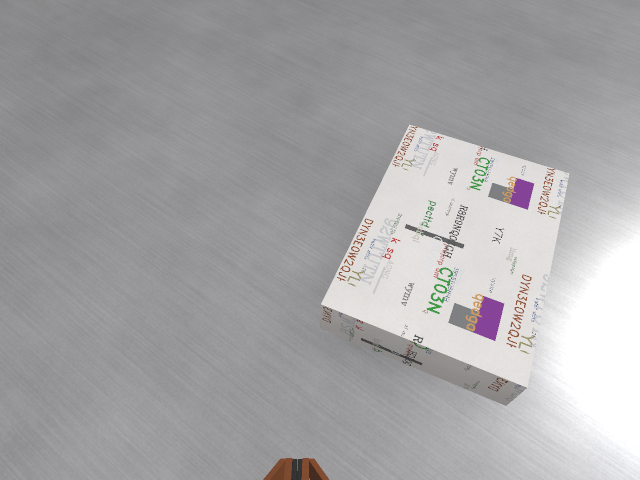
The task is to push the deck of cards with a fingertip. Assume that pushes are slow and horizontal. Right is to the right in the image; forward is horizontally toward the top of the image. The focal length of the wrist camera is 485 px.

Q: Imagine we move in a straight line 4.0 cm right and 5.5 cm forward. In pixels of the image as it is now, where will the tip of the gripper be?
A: [411, 303]

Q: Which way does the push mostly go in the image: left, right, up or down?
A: up

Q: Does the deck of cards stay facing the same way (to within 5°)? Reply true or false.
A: true
